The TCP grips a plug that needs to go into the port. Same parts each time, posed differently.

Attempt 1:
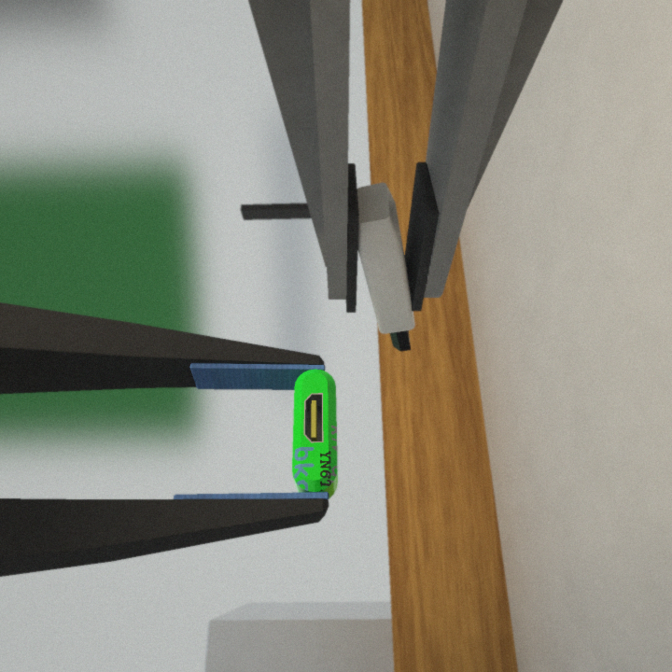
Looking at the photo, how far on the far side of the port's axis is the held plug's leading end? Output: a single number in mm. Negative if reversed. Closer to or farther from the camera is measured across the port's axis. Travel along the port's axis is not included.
17.5
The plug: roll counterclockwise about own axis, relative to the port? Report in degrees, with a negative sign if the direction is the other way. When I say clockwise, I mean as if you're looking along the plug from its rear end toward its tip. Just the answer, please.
0
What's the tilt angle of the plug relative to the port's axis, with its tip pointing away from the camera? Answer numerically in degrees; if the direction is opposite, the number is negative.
-8
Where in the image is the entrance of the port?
[313, 417]

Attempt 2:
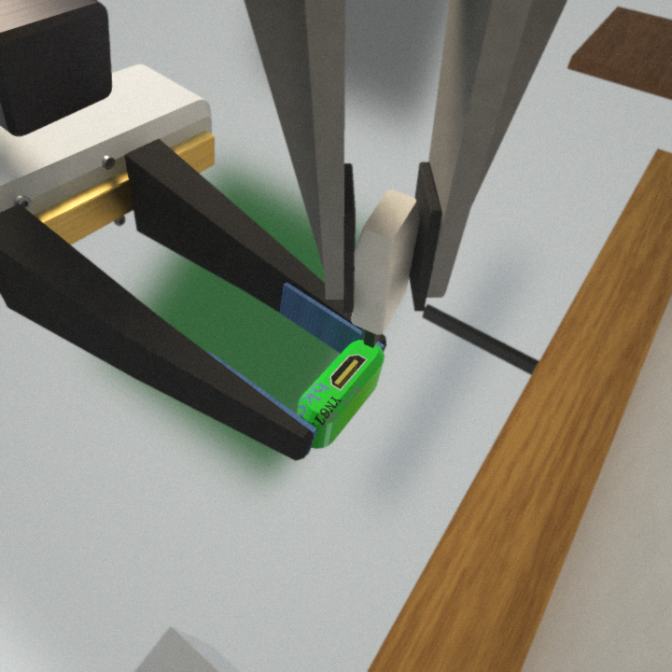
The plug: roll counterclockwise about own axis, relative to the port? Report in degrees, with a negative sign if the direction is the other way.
7
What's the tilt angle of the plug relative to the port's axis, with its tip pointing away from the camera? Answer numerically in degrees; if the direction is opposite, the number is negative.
11
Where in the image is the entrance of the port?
[346, 370]

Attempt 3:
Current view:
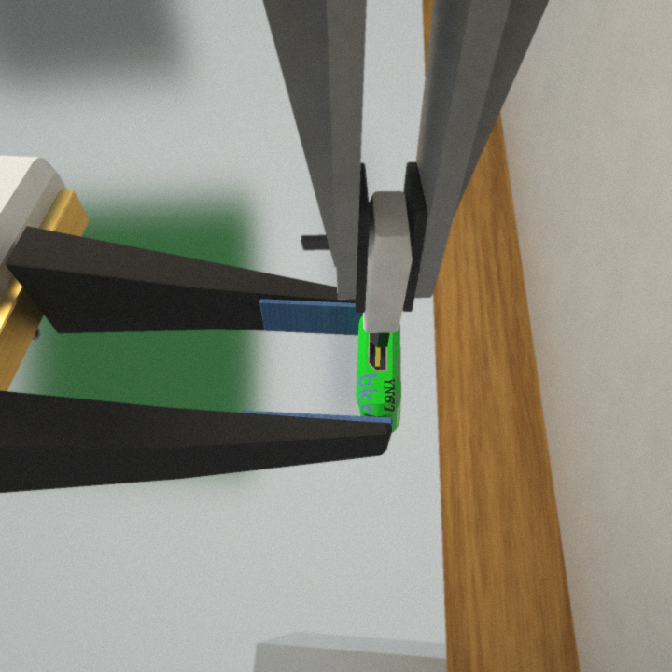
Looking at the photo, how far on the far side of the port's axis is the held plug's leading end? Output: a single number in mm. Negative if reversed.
-0.1
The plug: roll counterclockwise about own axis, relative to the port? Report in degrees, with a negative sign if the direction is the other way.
4
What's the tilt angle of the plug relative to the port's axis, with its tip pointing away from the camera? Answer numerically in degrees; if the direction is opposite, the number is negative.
4
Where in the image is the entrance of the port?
[377, 348]
